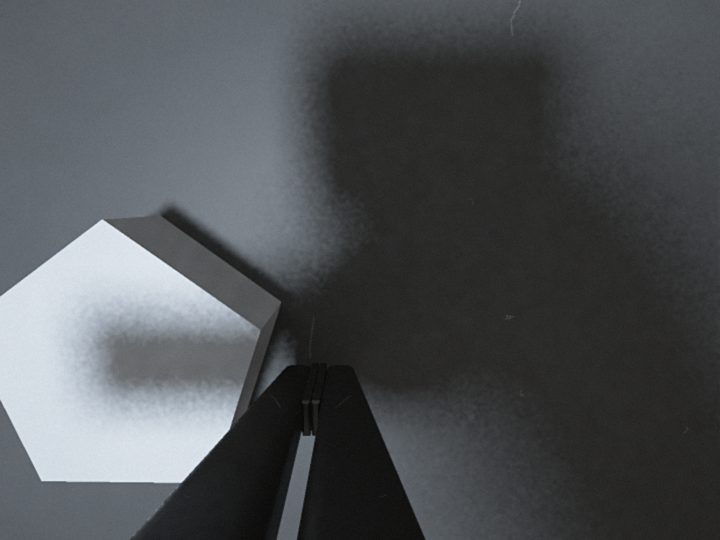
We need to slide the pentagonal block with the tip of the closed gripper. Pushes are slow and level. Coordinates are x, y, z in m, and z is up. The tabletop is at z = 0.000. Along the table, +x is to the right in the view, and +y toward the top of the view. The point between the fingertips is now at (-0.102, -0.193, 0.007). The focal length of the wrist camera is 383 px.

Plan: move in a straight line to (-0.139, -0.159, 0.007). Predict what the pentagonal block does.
It slides, and turns counterclockwise by about 50° (seen from above).

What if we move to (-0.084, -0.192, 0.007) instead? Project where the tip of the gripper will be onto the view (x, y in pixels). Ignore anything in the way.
(384, 372)

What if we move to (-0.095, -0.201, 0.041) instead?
(339, 492)

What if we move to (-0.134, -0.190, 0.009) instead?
(199, 369)
